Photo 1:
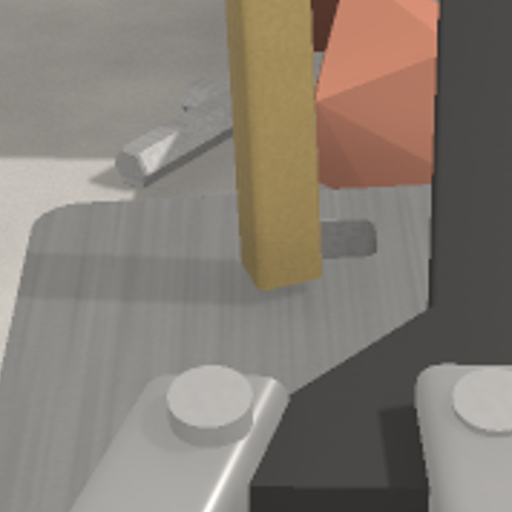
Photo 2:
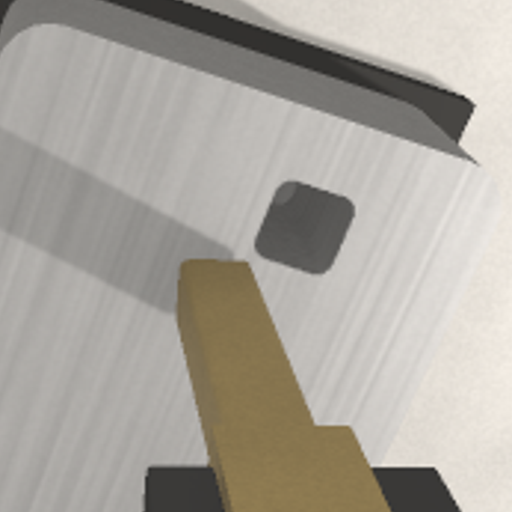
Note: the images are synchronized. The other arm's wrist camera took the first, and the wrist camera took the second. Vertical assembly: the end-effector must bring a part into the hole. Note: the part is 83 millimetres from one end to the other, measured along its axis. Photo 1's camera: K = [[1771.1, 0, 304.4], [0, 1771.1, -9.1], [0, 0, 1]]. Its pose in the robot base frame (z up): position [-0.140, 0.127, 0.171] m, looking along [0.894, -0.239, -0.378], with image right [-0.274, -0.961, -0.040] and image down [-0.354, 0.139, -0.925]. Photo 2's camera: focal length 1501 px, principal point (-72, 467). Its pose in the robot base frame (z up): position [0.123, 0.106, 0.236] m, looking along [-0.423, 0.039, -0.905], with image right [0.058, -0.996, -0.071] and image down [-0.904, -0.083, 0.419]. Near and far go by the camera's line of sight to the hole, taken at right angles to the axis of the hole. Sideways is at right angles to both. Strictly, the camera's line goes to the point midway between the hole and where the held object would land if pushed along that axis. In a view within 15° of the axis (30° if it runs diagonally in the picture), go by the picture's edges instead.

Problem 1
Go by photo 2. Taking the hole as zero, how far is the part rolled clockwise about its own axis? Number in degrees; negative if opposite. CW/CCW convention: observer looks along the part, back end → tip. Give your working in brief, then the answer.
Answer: Across its tip, its midline runs from (177, 293) to (249, 294)
Matched to the hole, that would run from (179, 283) to (246, 305)
So it's rolled about 18° counterclockwise
So: -18
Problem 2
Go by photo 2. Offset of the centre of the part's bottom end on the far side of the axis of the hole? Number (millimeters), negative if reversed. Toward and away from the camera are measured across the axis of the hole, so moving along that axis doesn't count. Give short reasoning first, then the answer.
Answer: Photo 2: tip at (213, 294), hole at (304, 228)
Photo 1: tip at (281, 267), hole at (338, 238)
Let g be the gap along the axis, d the offset away from photo 2's camera, and s the offset to the right in photo 2
s ≈ -13.8 mm
In photo 2 it looks 1.5 mm out along the axis: 0.32 g + 0.94 d + 0.1 s = 1.5
In photo 1 it looks -3.7 mm out along the axis: 0.86 g - 0.35 d + 0.36 s = -3.7
Solving: g = 2.4 mm, d = 2.3 mm
So: 2.3
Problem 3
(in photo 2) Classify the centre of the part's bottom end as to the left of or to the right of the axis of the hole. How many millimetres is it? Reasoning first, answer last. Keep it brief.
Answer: Tip at (213, 294), hole at (304, 228)
Gap along the axis ≈ 2.4 mm
Pushed straight in, it lands at (211, 288)
Its miss has a component of 109.2 px left
Scale that way ≈ 7.9 px/mm
Offset = 109.2 / 7.9 = 13.8 mm
So: 13.8 mm left
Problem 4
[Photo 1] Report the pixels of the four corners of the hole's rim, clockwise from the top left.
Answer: (300, 221), (373, 217), (378, 255), (302, 259)
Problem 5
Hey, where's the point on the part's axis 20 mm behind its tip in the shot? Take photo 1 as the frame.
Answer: (274, 136)
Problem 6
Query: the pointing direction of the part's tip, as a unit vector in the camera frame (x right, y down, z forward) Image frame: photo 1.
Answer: [0.04, 0.93, 0.38]
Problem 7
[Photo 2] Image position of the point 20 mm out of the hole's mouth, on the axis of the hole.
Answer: (331, 275)
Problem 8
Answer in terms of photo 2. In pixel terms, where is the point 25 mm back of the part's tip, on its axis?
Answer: (235, 362)
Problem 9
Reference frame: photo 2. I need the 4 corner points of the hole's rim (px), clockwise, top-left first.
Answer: (282, 177), (359, 202), (326, 278), (250, 253)
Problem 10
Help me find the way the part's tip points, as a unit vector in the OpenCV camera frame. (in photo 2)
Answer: [0.07, -0.42, 0.91]
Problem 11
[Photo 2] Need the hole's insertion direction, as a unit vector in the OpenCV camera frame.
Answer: [0.07, -0.42, 0.91]
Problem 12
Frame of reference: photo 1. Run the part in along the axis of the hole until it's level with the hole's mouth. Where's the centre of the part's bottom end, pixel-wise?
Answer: (282, 283)
